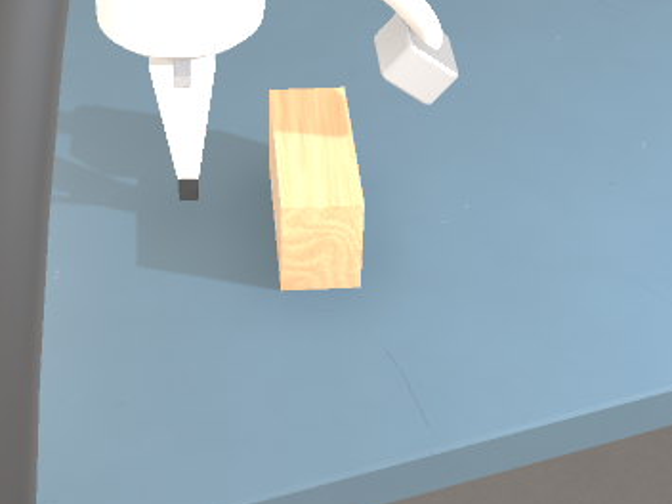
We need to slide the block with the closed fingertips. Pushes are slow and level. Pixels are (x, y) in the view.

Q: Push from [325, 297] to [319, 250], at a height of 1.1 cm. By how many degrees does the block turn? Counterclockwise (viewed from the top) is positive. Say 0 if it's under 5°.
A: 0
